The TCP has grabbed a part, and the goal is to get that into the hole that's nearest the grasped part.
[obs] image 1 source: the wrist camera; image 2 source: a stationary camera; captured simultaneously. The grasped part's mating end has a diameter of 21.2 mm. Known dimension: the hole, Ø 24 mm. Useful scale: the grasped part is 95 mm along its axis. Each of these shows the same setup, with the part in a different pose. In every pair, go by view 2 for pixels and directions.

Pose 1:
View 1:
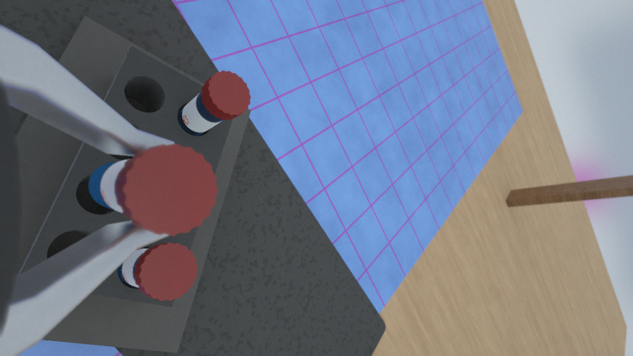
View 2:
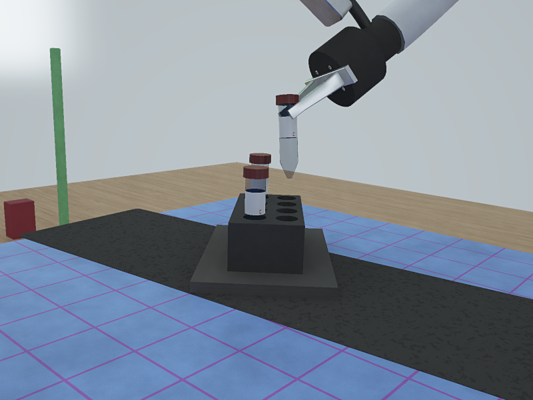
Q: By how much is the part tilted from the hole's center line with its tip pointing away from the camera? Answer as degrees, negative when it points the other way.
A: -8

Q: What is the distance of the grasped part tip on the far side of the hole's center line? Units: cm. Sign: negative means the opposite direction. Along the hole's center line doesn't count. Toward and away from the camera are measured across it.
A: 0.03

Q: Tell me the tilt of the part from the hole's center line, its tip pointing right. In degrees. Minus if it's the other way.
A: 4
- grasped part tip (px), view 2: [289, 178]
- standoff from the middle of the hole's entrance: 3.01 cm

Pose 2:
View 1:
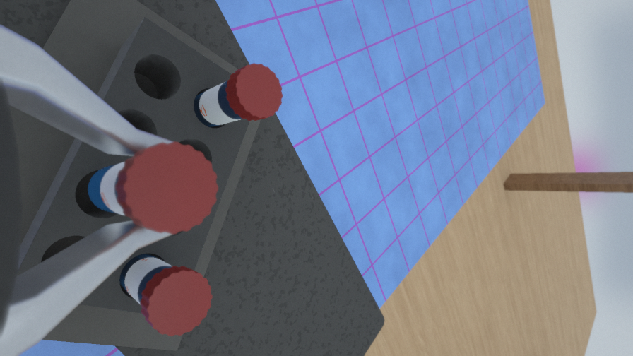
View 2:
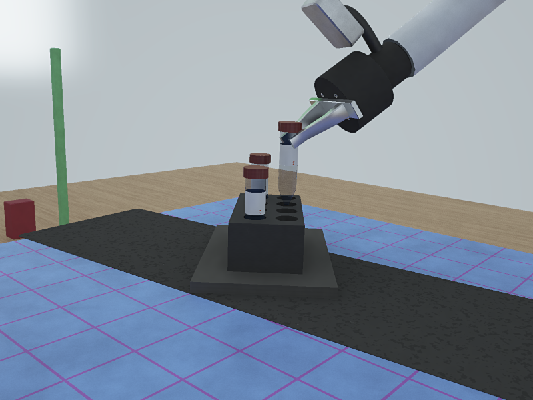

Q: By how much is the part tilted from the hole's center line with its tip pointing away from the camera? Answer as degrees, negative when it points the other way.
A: 1

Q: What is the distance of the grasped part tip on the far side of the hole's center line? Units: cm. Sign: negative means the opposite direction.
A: -0.25

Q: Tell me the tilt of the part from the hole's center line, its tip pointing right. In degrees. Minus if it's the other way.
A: 0
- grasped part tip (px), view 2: [286, 204]
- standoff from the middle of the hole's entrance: 0.02 cm

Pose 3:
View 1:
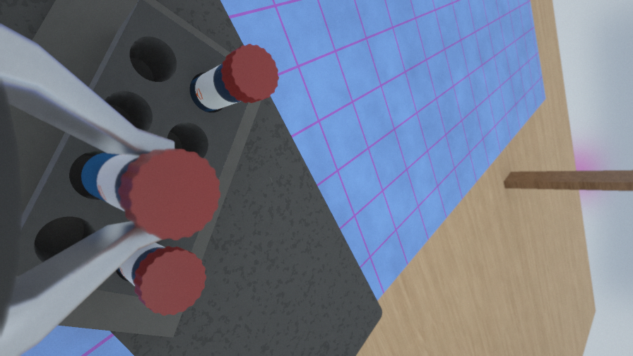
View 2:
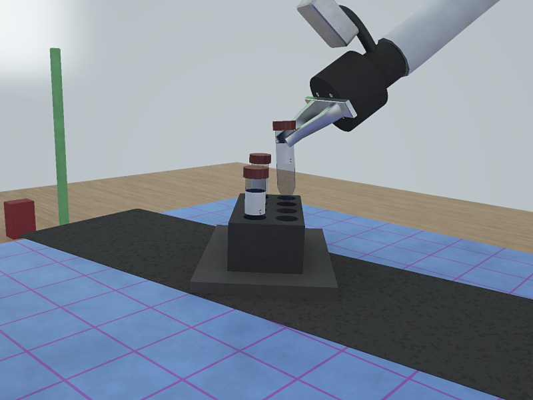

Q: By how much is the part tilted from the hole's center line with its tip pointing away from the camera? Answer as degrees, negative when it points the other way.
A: -3

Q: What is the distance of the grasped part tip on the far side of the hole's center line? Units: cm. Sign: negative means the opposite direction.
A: -0.09

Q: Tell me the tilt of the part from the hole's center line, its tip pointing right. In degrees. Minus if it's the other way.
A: 4
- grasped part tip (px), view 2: [287, 203]
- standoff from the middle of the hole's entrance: 0.12 cm
